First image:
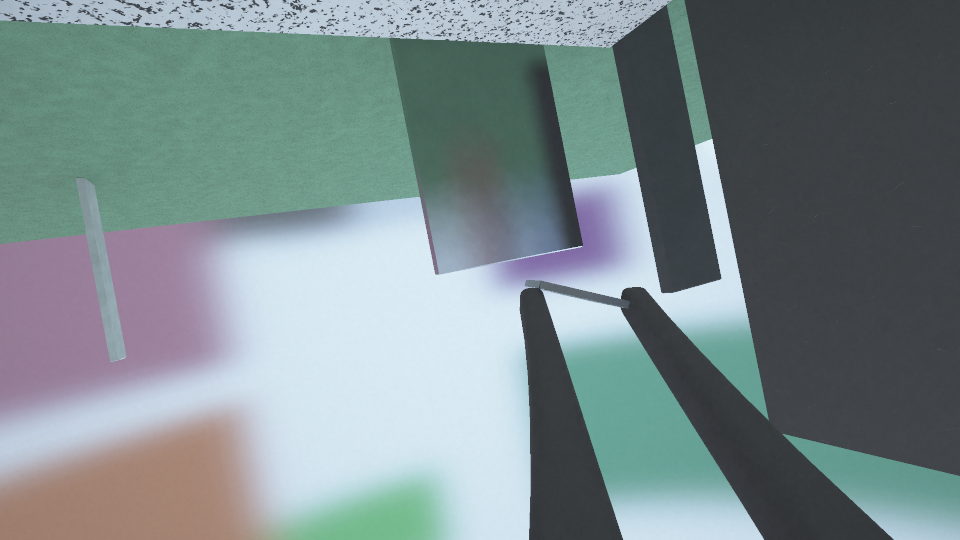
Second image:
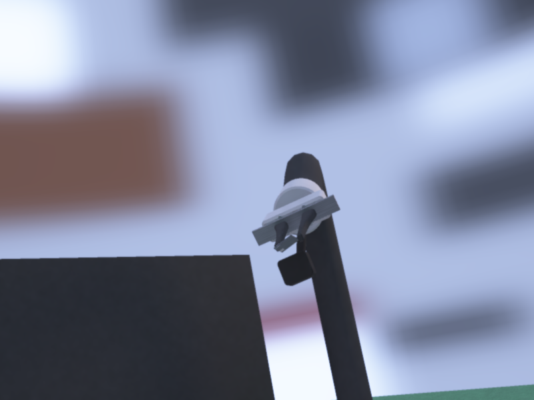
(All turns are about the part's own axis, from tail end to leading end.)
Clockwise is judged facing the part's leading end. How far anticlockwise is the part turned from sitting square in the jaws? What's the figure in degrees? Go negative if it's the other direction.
13.5
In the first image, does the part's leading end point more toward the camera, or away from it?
Away
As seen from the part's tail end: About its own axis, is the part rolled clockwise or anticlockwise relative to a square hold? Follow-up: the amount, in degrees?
Clockwise, 13.5°
